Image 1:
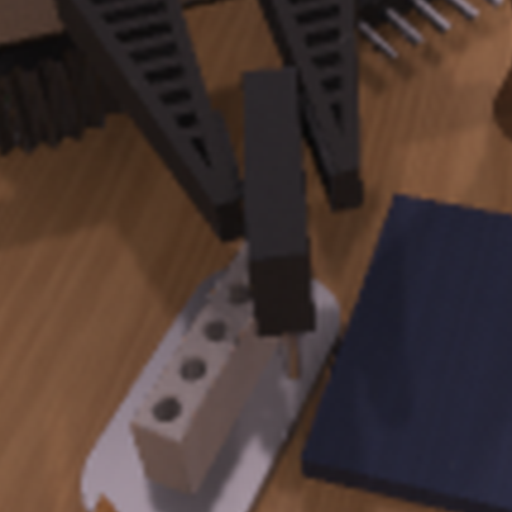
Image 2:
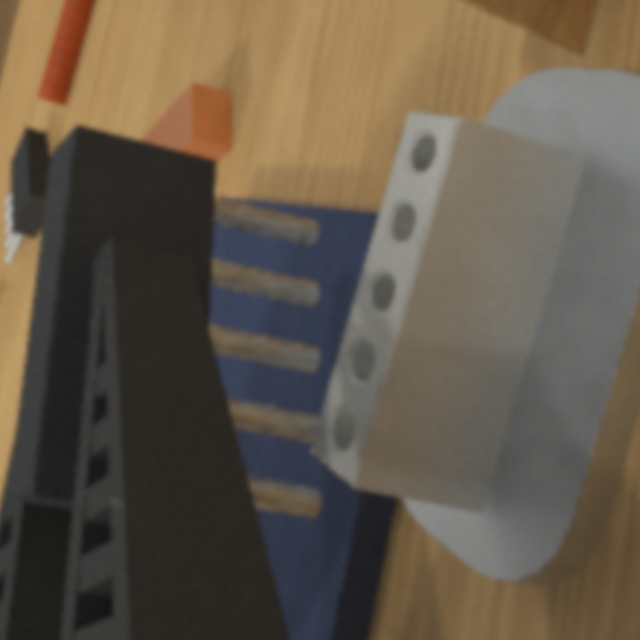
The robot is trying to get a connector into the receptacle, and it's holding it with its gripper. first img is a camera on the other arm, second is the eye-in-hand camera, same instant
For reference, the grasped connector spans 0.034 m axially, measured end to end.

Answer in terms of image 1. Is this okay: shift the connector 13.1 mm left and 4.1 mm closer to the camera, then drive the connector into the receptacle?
No. Twist the connector 28.4° clockwise, as seen from its tail end. Then make that move, and slide it straight in.
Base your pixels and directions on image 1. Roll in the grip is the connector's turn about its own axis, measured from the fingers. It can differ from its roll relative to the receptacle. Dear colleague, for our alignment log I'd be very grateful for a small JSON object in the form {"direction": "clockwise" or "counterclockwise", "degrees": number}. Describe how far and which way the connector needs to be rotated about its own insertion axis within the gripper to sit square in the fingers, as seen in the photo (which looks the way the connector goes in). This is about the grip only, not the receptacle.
{"direction": "counterclockwise", "degrees": 11.7}
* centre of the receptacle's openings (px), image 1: (216,329)
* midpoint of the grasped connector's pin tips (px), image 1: (289,292)
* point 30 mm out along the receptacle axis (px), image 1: (192,212)
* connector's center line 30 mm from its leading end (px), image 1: (275,173)
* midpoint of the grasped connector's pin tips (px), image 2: (312,359)
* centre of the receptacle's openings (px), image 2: (380,291)
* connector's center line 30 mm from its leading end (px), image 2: (77,309)
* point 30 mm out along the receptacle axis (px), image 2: (132,227)
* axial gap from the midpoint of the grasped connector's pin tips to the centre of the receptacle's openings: 0.4 mm
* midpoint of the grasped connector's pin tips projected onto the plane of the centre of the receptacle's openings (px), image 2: (315,360)
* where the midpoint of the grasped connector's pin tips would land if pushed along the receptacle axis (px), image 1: (289,294)
